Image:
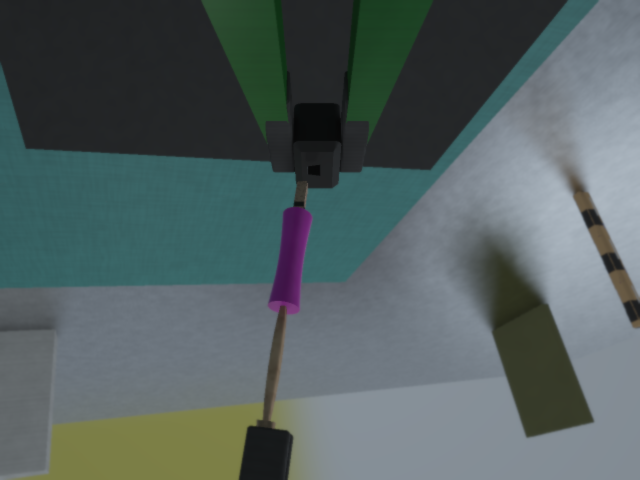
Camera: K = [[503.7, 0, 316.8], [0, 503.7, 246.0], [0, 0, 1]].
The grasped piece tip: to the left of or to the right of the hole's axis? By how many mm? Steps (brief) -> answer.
Tip at [302, 184], hole at [313, 170]
Gap along the axis ≈ 4.5 mm
Pushed straight in, it lands at [302, 172]
Its miss has a component of 11.1 px to the left
Scale that way ≈ 3.23 px/mm
Offset = 11.1 / 3.23 = 3.4 mm
=> Left, 3.4 mm

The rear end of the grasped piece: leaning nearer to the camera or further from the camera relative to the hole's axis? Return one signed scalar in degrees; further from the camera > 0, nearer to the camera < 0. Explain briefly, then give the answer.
If it were straight, the grasped piece would be seen about 58° from end-on
It's seen about 60° from end-on
Its rear end leans 60 - 58 = 2° further from the camera, so its tip points nearer to the camera
=> 2

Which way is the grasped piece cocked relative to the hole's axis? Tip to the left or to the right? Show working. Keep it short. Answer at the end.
Tip at [302, 184]
50 mm back along its center line: [277, 346]
If it were straight, that would be at [300, 345]
The difference has a component of 22.7 px to the left
At about 3.77 px/mm, that's 22.7 / 3.77 = 6.0 mm
Its rear end leans asin(6.0 / 50) = 7° that way, so its tip points to the right
=> Right
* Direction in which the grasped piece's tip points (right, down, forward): [0.12, -0.91, 0.39]
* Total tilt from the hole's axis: 7°
